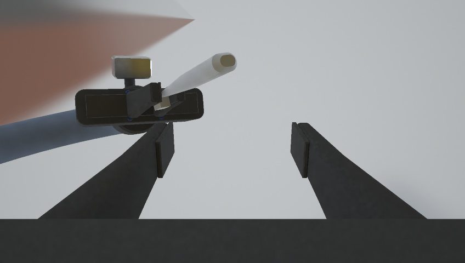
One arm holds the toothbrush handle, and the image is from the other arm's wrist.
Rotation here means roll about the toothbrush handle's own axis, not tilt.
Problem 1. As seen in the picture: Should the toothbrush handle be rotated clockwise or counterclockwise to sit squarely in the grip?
Clockwise
